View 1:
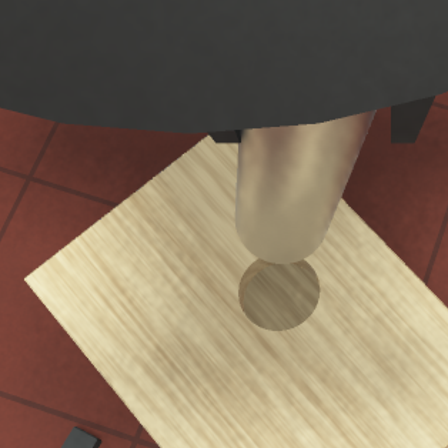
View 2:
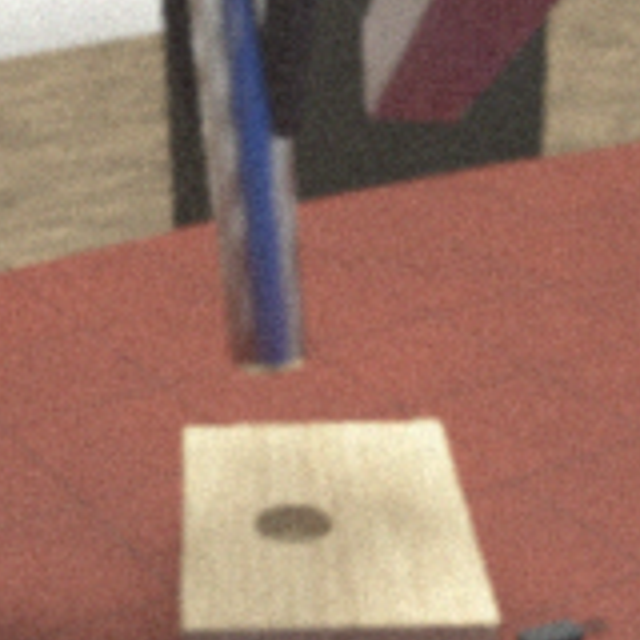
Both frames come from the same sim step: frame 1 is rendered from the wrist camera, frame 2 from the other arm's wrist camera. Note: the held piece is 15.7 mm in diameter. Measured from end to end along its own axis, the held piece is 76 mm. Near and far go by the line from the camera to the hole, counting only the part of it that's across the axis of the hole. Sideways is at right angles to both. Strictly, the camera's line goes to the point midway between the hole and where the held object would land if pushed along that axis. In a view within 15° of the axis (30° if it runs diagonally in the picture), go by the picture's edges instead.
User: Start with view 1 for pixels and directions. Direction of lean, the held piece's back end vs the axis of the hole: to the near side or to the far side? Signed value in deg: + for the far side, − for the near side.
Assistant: -8
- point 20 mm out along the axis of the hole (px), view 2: (293, 437)
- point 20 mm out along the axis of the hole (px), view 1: (267, 260)
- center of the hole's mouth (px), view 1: (279, 291)
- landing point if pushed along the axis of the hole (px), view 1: (300, 282)
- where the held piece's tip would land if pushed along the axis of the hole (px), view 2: (272, 520)
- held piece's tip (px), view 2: (270, 365)
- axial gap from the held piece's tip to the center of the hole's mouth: 35 mm
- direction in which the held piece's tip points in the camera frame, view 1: [-0.16, 0.27, 0.95]
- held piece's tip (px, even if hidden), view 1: (281, 221)
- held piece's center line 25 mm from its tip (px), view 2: (257, 240)
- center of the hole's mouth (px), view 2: (293, 523)
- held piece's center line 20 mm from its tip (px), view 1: (289, 186)
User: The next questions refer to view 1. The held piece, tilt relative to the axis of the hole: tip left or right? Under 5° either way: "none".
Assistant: left
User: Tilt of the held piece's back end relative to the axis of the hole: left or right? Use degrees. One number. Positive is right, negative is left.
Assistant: 7
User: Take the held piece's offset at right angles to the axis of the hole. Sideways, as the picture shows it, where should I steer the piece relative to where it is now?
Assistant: Further left
